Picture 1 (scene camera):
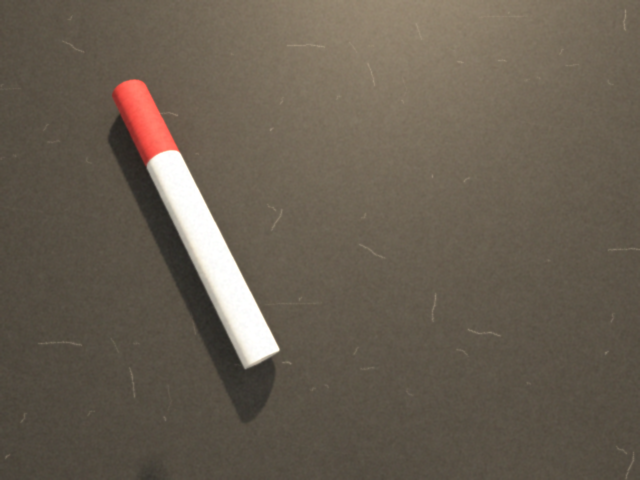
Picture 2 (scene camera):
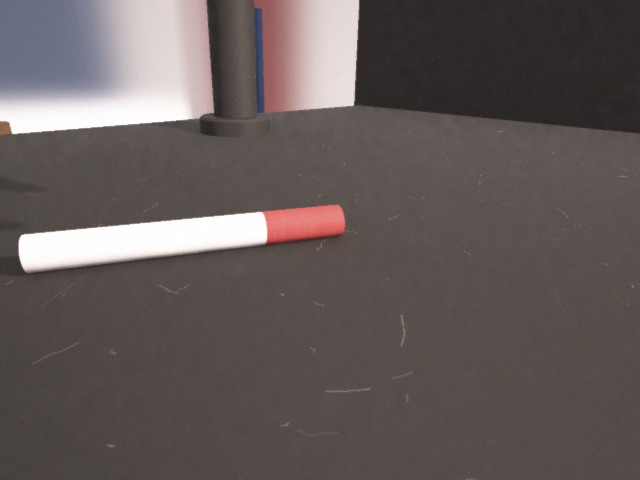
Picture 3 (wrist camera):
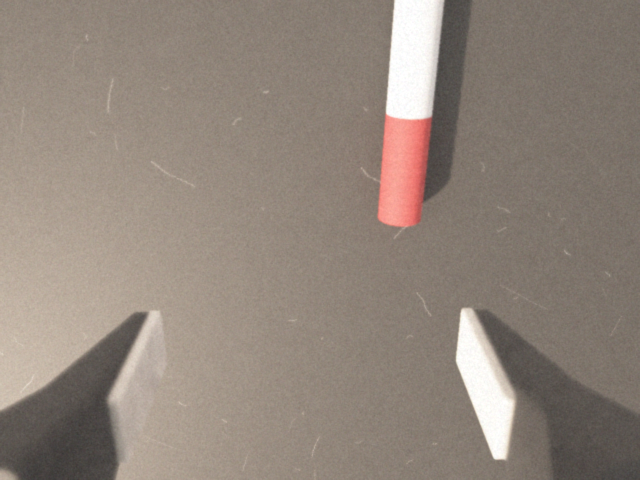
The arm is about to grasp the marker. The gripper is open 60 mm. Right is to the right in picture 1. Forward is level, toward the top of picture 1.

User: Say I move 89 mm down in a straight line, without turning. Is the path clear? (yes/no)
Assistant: yes
